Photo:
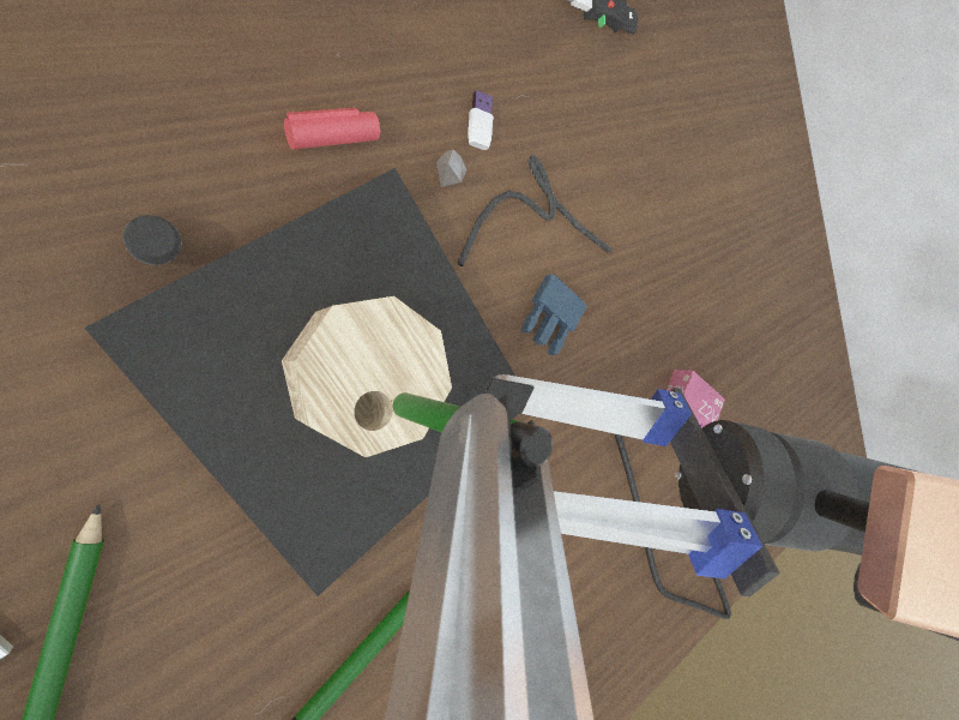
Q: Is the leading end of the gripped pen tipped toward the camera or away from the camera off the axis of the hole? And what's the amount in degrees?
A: 1° toward
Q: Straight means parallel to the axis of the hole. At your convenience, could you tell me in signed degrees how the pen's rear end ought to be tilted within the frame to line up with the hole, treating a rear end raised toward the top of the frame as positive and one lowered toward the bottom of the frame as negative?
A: +2°
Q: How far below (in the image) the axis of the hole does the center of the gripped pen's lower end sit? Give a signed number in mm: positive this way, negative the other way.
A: -6
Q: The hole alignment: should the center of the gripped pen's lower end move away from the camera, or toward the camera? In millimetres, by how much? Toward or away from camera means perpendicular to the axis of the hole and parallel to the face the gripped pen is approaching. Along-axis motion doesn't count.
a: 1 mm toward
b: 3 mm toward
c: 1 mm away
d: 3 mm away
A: b
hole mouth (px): (373, 410)
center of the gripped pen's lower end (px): (391, 401)
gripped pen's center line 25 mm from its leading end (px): (414, 408)
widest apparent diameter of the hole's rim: 41 px
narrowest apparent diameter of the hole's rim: 38 px
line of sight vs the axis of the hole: 19°
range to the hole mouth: 23.4 cm
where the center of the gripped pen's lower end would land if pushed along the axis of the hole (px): (383, 399)
